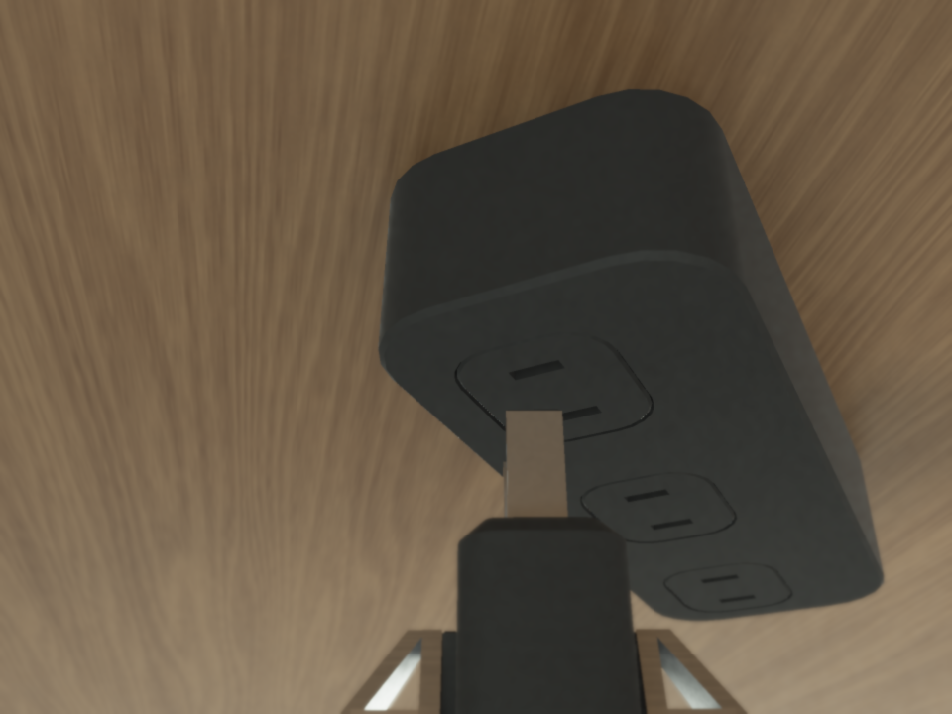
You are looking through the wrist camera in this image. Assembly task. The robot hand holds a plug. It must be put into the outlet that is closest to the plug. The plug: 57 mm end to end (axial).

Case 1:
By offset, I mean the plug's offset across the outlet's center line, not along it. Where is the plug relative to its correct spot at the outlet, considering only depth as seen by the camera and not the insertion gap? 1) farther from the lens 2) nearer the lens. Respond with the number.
2

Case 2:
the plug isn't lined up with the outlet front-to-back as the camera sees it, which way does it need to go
back, away from the camera

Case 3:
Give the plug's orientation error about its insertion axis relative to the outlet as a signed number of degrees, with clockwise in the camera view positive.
27°

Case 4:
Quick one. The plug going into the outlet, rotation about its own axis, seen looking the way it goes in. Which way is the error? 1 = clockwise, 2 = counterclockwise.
1

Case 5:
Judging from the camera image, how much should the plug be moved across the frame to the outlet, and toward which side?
3.3 mm toward the right

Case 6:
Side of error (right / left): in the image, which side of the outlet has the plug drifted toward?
Left

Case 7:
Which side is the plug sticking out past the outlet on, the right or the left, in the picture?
left
